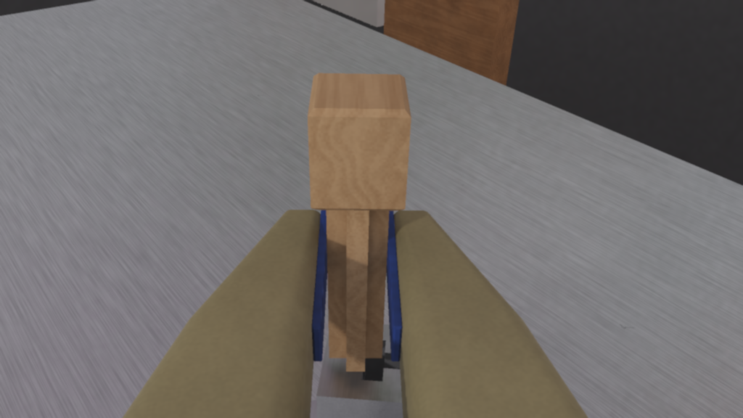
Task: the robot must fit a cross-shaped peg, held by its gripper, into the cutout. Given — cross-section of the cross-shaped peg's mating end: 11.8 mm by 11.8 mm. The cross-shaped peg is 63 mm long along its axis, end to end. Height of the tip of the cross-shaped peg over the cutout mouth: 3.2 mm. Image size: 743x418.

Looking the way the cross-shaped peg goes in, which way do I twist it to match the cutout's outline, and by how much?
Clockwise, 6°
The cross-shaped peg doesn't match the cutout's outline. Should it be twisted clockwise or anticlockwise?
clockwise
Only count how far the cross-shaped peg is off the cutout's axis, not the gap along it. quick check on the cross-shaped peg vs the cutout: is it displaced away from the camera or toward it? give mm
toward the camera, 0.7 mm
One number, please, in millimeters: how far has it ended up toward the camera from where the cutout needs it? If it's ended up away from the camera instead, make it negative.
+0.7 mm
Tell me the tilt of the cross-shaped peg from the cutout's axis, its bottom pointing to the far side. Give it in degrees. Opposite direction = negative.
0
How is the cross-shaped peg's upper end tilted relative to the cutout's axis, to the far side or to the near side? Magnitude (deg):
0°
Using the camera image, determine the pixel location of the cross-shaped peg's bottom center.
(355, 351)
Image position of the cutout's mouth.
(374, 359)
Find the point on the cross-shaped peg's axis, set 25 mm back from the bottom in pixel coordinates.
(356, 264)
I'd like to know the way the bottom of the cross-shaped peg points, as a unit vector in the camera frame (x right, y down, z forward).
[-0.03, 0.82, 0.57]
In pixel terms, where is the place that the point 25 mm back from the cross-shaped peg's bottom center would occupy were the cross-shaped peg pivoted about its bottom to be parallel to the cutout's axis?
(356, 264)
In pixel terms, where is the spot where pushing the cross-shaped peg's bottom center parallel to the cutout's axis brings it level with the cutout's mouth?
(355, 361)
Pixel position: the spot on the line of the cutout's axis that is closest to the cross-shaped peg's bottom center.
(374, 349)
